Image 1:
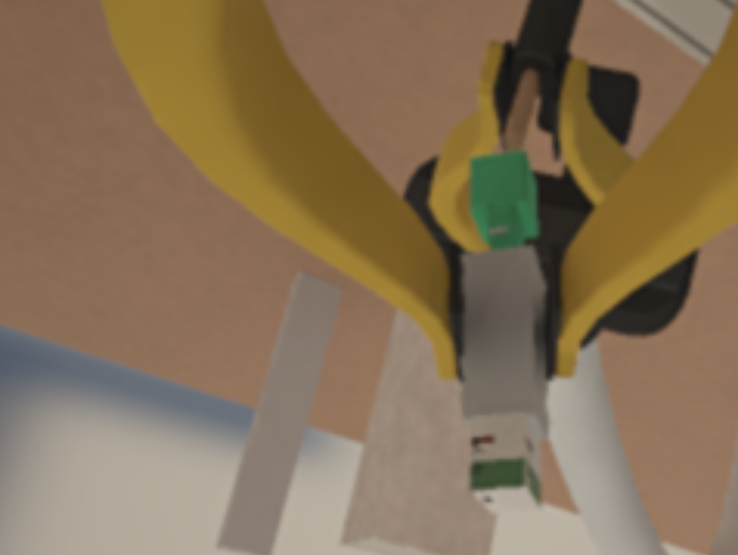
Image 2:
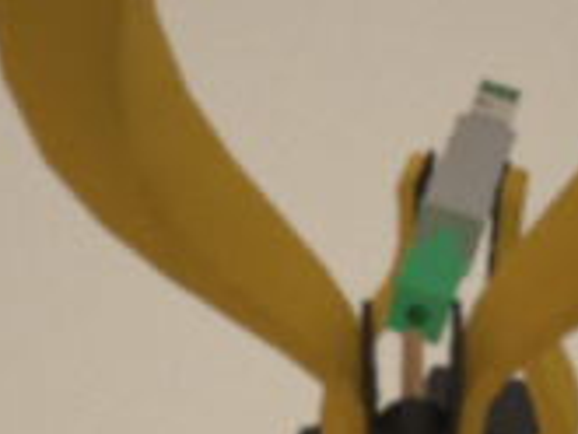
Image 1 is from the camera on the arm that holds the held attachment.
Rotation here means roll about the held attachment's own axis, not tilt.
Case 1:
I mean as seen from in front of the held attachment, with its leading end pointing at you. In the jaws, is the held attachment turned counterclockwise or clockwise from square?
Clockwise
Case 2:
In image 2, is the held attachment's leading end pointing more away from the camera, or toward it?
Toward
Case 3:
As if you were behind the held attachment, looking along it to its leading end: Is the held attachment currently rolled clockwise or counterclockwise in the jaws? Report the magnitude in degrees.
Counterclockwise, 11°
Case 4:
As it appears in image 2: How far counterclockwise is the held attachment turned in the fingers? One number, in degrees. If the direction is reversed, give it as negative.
-11
